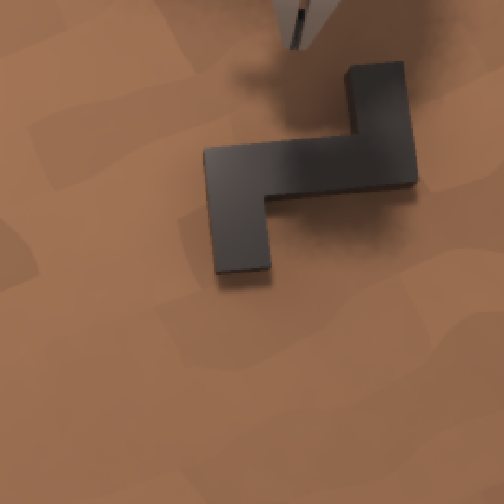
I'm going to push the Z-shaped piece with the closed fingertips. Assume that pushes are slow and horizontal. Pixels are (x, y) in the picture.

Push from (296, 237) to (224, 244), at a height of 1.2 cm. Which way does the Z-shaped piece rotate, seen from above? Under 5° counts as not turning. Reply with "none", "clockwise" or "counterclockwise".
clockwise

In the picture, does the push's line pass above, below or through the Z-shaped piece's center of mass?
Below it

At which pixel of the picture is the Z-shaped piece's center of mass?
(308, 168)
